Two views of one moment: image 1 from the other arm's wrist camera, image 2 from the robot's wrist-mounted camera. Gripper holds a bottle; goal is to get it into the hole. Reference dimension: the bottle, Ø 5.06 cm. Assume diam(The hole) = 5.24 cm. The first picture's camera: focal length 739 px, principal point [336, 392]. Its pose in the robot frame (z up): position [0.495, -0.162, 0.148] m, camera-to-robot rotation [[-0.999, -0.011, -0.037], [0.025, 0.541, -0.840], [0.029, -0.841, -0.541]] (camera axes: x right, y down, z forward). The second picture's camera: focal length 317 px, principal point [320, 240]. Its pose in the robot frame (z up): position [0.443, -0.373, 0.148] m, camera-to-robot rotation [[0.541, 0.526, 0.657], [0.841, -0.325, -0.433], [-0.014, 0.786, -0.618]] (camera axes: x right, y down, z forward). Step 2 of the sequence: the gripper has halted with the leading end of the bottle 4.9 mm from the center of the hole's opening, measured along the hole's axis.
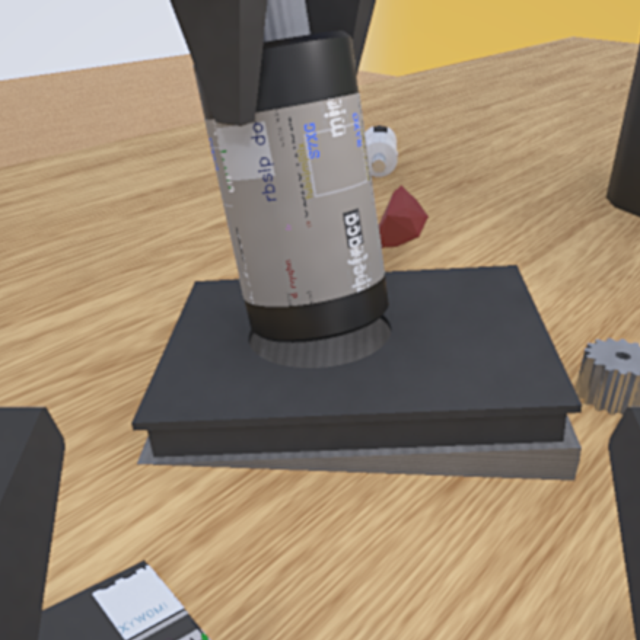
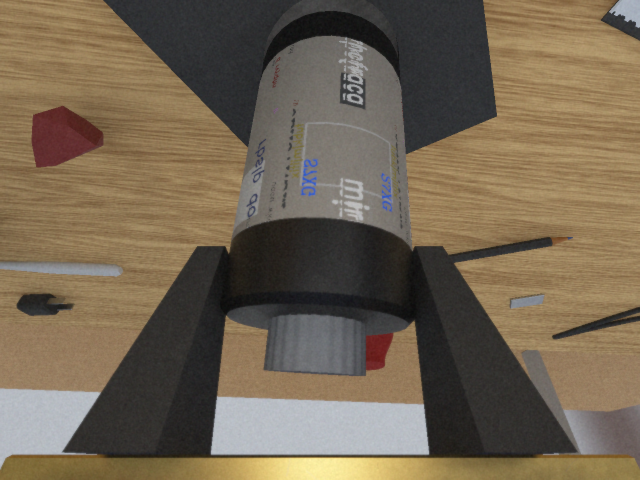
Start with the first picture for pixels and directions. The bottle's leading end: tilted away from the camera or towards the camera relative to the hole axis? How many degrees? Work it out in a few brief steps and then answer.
If it were straight, the bottle would be seen about 63° from end-on
It's seen about 73° from end-on
Its rear end leans 73 - 63 = 10° away from the camera, so its leading end points towards the camera
Answer: Towards, 10°

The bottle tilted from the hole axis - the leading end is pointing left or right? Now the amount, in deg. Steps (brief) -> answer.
Leading end at [320, 319]
50 mm back along its center line: [295, 178]
If it were straight, that would be at [308, 182]
The difference has a component of 13.5 px left
At about 3.03 px/mm, that's 13.5 / 3.03 = 4.5 mm
Its rear end leans asin(4.5 / 50) = 5° that way, so its leading end points right
Answer: Right, 5°

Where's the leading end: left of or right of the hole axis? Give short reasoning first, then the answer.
Leading end at [320, 319], hole at [319, 331]
Gap along the axis ≈ 4.9 mm
Pushed straight in, it lands at [321, 331]
Its miss has a component of 1.7 px right
Scale that way ≈ 2.74 px/mm
Offset = 1.7 / 2.74 = 0.6 mm
Answer: Right
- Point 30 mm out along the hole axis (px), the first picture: [313, 254]
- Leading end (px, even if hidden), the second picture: [330, 78]
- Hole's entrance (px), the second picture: [331, 72]
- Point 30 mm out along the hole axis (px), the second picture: [335, 121]
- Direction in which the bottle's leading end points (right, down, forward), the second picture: [0.05, -0.91, 0.40]
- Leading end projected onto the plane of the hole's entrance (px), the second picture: [330, 71]

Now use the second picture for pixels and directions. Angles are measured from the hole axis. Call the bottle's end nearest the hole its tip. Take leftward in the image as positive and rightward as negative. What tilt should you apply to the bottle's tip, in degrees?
6°
